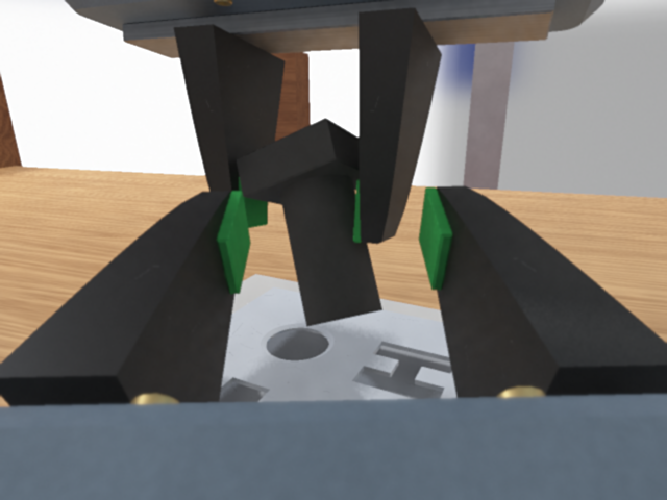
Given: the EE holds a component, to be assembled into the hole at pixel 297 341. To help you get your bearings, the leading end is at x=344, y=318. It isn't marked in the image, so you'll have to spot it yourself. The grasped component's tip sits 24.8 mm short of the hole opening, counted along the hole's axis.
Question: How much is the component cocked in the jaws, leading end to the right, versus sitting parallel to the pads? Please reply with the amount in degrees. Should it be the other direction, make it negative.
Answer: 21

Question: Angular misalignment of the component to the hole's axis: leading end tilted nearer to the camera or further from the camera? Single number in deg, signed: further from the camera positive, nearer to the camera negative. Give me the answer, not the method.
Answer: -28

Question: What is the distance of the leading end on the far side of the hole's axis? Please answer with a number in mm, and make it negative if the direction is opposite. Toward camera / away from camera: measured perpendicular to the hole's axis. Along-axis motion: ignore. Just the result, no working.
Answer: -29.3

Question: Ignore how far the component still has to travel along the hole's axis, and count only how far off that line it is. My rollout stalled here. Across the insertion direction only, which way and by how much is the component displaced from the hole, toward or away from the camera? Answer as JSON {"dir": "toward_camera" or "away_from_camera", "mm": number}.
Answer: {"dir": "toward_camera", "mm": 29.3}

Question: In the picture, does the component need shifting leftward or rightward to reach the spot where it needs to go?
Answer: It needs shifting leftward.

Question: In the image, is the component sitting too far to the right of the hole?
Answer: Yes
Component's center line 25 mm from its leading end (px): x=328, y=241
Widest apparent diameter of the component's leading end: 78 px
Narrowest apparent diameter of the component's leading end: 1 px
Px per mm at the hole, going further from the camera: 1.3
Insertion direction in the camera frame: [0.01, 0.95, 0.32]
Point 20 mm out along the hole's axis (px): x=295, y=294
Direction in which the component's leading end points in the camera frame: [0.21, 0.96, -0.16]
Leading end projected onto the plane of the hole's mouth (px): x=344, y=385
